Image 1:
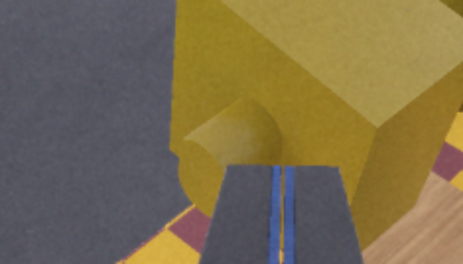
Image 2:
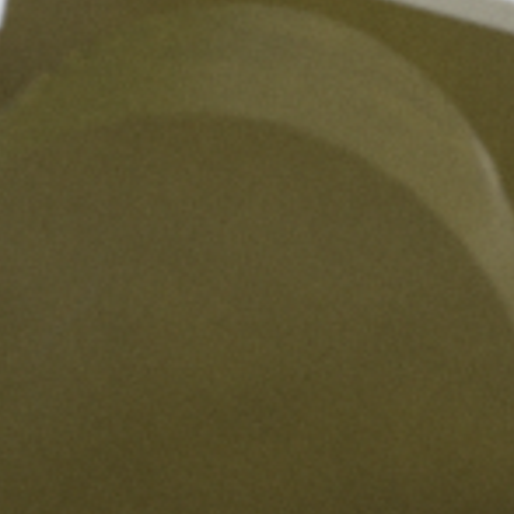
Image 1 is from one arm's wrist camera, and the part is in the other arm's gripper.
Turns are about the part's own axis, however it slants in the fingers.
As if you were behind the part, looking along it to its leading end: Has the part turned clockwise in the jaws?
Yes
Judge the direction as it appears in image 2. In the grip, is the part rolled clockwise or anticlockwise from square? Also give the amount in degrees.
13 deg clockwise
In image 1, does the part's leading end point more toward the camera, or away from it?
Toward
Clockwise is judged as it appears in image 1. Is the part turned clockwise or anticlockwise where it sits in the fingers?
Anticlockwise
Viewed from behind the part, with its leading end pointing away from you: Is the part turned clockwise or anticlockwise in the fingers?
Clockwise
